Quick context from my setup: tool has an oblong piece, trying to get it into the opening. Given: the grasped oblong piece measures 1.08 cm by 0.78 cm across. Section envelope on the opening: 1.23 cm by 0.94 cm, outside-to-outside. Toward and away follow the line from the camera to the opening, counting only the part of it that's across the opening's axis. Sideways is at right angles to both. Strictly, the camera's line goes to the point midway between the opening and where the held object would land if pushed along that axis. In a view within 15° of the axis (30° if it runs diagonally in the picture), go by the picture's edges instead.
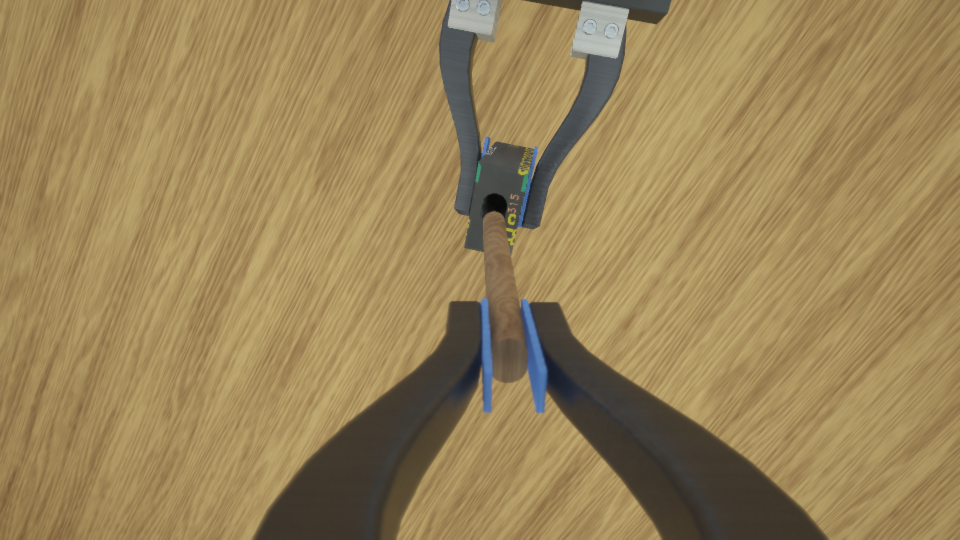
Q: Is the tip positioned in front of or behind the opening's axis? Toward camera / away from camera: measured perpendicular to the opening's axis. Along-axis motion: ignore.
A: behind

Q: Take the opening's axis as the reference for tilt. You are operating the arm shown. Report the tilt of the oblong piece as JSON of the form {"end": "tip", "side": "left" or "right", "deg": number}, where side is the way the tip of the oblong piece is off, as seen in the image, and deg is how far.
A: {"end": "tip", "side": "left", "deg": 9}

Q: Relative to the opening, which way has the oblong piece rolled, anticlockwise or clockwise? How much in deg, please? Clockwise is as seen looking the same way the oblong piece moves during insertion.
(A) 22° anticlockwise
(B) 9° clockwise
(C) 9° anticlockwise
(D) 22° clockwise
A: C
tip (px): [493, 225]
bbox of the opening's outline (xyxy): [480, 193, 507, 225]
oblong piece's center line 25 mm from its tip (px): [496, 251]
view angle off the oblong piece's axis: 19°
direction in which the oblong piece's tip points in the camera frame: [-0.01, -0.41, 0.91]
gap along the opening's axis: 8.2 mm
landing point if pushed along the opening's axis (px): [496, 219]
